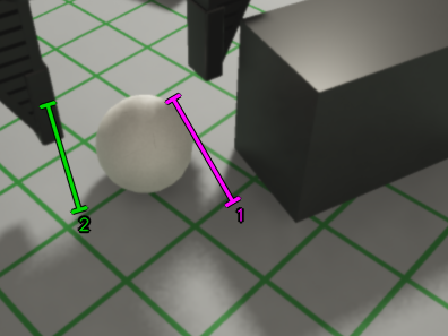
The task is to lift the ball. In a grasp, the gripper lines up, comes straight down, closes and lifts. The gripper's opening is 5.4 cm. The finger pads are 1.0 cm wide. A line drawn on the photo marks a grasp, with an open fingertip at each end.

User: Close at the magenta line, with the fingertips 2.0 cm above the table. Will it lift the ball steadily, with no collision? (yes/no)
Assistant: no
